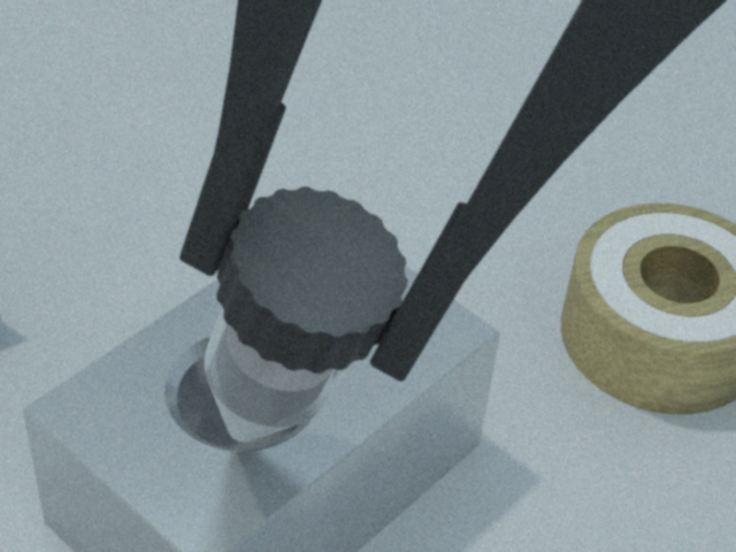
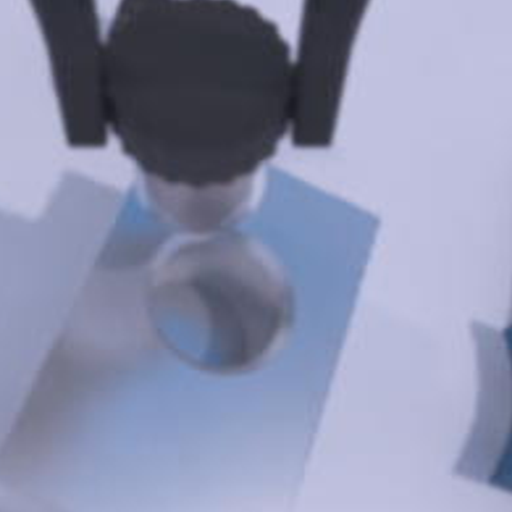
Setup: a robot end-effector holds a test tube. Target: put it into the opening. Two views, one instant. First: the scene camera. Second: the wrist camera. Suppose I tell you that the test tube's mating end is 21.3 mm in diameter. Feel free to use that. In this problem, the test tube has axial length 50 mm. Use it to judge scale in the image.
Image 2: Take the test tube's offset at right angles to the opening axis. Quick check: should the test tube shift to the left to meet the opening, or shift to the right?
It should shift to the right.
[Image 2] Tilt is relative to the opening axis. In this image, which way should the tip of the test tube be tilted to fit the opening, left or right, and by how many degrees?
Left, 16 degrees
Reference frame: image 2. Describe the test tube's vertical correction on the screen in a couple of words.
Move it down
